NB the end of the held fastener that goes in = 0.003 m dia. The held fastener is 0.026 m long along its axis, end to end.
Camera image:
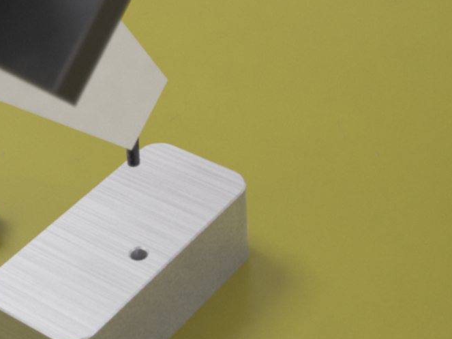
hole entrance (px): (138, 253)
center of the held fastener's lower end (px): (133, 163)
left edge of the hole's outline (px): (130, 254)
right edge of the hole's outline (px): (147, 252)
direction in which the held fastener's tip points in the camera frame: [0.04, 0.82, 0.58]
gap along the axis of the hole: 26 mm
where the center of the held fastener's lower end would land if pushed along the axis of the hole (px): (143, 249)

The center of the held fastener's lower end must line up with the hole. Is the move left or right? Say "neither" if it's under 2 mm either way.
neither

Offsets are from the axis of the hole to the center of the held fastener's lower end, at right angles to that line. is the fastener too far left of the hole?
no

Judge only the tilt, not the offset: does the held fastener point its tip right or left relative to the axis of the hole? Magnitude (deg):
left, 3°

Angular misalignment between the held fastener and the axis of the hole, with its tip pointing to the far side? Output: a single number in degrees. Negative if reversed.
-4

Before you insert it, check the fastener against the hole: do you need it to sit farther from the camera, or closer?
Closer

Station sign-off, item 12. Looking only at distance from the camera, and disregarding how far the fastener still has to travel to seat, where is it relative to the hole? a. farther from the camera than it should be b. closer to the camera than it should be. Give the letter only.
a
